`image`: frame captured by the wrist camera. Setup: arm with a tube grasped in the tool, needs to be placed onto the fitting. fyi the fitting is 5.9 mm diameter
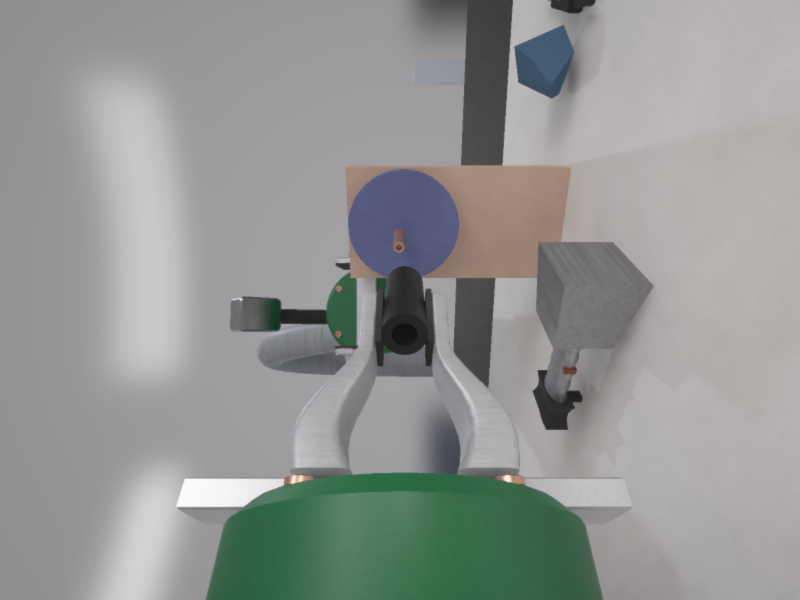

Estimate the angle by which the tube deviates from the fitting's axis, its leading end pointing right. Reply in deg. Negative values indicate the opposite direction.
0
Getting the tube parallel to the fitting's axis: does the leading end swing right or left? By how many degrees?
0°
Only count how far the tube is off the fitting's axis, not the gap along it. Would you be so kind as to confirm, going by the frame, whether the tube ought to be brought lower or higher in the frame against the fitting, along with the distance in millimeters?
Lower, 2 mm
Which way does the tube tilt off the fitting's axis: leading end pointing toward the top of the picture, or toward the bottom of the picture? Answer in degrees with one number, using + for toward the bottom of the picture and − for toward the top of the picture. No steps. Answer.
-3
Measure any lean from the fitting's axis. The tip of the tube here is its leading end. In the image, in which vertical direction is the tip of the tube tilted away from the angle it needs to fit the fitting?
Up
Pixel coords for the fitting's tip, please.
(398, 247)
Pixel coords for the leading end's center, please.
(404, 282)
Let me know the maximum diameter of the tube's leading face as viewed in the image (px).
36
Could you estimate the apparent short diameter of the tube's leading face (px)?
33
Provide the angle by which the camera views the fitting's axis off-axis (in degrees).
15
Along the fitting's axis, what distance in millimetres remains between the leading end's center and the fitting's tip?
Hard to tell when looking along the axis: roughly 50 to 69 mm. A look from the side would help.
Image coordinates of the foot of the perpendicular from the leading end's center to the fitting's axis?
(396, 289)
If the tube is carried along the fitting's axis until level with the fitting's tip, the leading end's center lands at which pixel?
(404, 242)
